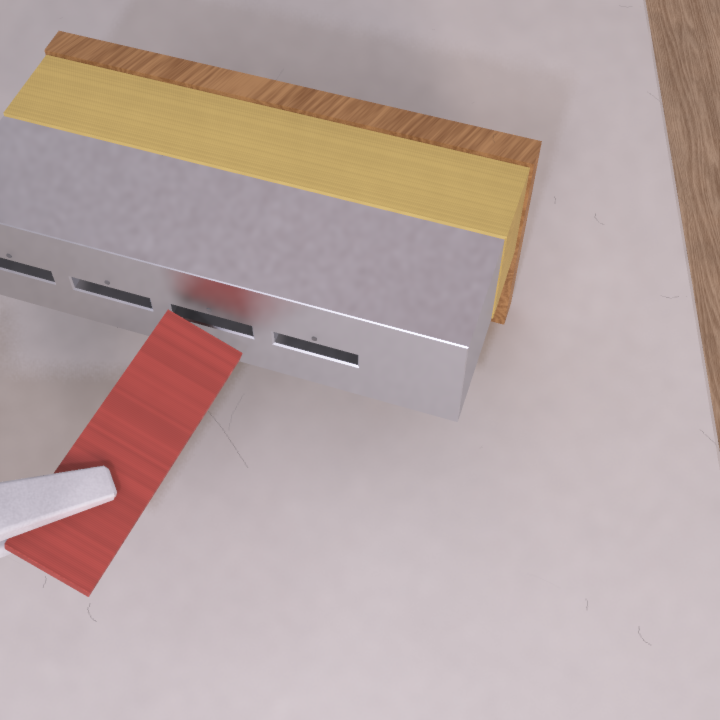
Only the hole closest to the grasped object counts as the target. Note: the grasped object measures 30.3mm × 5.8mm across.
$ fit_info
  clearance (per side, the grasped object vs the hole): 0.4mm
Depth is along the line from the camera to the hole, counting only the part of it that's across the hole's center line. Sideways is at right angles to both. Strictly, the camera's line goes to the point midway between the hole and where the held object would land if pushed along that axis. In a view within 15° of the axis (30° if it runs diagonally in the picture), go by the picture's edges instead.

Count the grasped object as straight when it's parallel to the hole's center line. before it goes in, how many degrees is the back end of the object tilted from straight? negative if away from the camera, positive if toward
-5°
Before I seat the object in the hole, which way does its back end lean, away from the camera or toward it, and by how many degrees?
Away from the camera, by 5 degrees.
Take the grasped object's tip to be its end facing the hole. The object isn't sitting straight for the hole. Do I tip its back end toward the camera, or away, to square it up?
Toward
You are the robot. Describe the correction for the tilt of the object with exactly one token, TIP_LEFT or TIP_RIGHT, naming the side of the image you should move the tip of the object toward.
TIP_LEFT
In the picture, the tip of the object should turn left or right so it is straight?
left
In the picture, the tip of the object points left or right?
right
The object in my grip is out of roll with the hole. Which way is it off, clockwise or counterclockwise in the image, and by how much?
Clockwise, by 18°.
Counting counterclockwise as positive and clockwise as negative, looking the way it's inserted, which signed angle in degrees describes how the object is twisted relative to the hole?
-18°
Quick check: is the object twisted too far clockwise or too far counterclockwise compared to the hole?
clockwise
